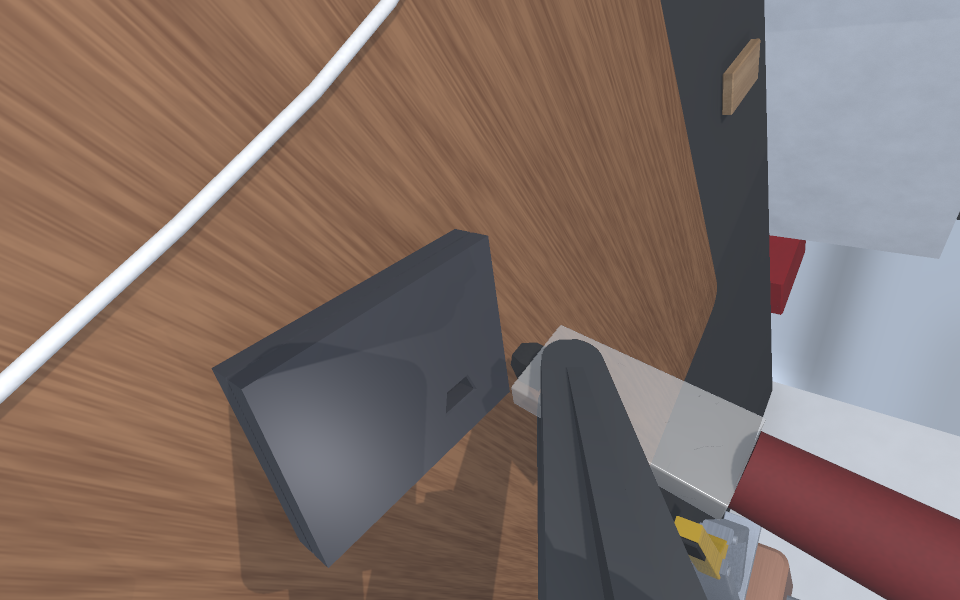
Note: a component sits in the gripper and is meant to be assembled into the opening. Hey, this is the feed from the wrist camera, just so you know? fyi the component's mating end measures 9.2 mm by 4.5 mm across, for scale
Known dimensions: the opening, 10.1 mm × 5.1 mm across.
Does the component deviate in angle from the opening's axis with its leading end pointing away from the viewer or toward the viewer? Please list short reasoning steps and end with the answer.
If it were straight, the component would be seen about 59° from end-on
It's seen about 67° from end-on
Its back end leans 67 - 59 = 8° away from the viewer, so its leading end points toward the viewer
Final answer: toward
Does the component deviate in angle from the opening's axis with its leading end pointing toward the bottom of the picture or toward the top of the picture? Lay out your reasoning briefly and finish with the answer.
Leading end at (517, 352)
50 mm back along its center line: (765, 479)
If it were straight, that would be at (777, 447)
The difference has a component of 32.7 px toward the bottom of the picture
At about 6.25 px/mm, that's 32.7 / 6.25 = 5.2 mm
Its back end leans asin(5.2 / 50) = 6° that way, so its leading end points toward the top of the picture
Final answer: up
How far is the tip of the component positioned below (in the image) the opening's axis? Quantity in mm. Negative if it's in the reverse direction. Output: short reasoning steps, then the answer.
Leading end at (517, 352), opening at (459, 393)
Gap along the axis ≈ 12.6 mm
Pushed straight in, it lands at (472, 336)
Its miss has a component of 57.8 px toward the top of the picture
Scale that way ≈ 4.37 px/mm
Offset = 57.8 / 4.37 = 13.2 mm
Final answer: -13.2
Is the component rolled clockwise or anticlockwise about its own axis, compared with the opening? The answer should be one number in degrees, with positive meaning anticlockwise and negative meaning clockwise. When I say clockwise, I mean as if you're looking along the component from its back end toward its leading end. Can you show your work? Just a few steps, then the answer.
Across its leading end, its midline runs from (510, 361) to (524, 343)
Matched to the opening, that would run from (510, 359) to (524, 345)
So it's rolled about 13° anticlockwise
Final answer: 13
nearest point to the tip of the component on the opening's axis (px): (502, 413)
